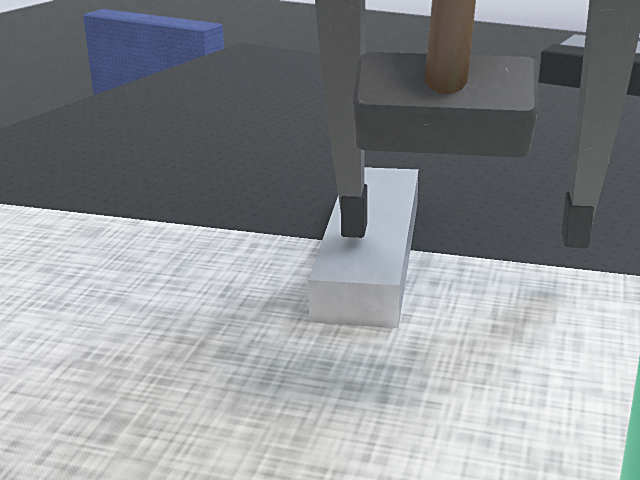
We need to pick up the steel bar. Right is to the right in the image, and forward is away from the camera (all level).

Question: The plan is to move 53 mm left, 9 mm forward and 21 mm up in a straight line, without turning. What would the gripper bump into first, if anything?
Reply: Nothing
